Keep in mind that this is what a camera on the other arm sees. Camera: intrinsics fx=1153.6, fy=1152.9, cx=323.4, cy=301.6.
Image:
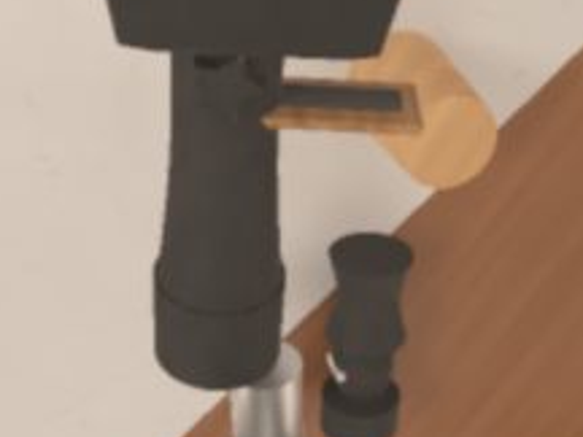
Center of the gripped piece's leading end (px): [217, 349]
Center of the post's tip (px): [265, 364]
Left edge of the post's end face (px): [228, 366]
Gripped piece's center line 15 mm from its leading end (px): [222, 209]
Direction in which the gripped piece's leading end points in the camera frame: [-0.08, 0.76, 0.65]
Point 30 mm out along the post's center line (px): [250, 61]
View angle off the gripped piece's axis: 47°
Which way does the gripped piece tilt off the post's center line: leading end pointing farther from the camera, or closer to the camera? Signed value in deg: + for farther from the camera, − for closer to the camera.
-1
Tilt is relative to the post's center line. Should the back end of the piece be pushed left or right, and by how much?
Left, 5°
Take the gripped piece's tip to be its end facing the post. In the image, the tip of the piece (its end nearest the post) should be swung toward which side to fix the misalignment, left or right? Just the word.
right
